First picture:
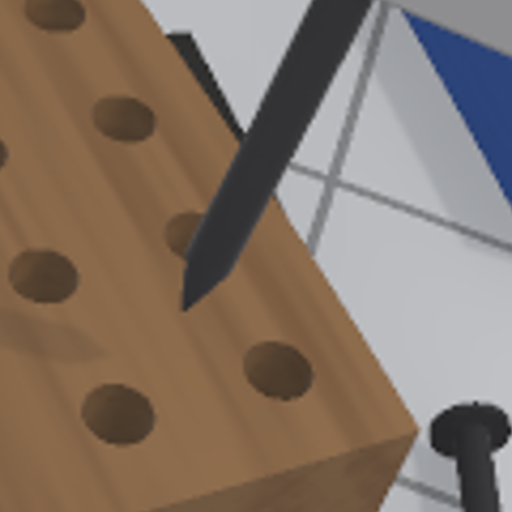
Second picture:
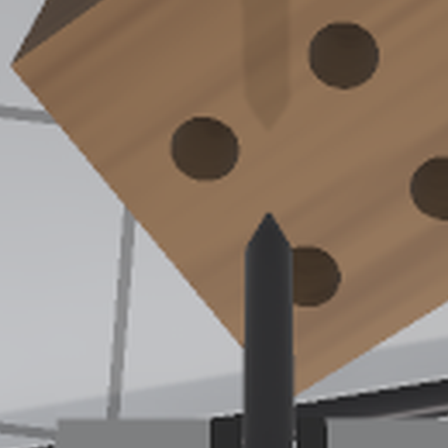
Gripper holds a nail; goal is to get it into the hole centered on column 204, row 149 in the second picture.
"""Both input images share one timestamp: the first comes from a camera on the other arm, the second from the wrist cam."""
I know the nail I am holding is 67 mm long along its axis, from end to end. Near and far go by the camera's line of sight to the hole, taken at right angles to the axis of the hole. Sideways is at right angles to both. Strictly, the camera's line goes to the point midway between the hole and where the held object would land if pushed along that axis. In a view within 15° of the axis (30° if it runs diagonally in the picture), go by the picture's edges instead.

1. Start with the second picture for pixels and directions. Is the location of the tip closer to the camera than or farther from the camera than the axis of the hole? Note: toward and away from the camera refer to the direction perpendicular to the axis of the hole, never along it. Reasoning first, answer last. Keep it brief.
The second picture: tip at (268, 215), hole at (204, 149)
The first picture: tip at (183, 309), hole at (118, 414)
Let g be the gap along the axis, d the offset away from the second picture's camera, and s the offset to the right in the second picture
s ≈ 6.7 mm
In the second picture it looks 3.8 mm out along the axis: 0.4 g + 0.92 d - 0.04 s = 3.8
In the first picture it looks 9.5 mm out along the axis: 0.61 g - 0.15 d + 0.77 s = 9.5
Solving: g = 7.4 mm, d = 1.2 mm
Final answer: farther

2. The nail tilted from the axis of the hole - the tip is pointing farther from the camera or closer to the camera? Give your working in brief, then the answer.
Tip at (268, 215)
30 mm back along its center line: (268, 432)
If it were straight, that would be at (234, 383)
The difference has a component of 41.7 px farther from the camera
At about 11.99 px/mm, that's 41.7 / 11.99 = 3.5 mm
Its back end leans asin(3.5 / 30) = 7° that way, so its tip points closer to the camera
Final answer: closer
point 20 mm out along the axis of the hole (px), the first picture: (166, 250)
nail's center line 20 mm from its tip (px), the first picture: (277, 129)
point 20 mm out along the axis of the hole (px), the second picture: (177, 245)
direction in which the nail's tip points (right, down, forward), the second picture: [0.00, -0.54, 0.84]
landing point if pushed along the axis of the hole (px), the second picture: (275, 180)
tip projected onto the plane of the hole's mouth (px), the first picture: (165, 365)
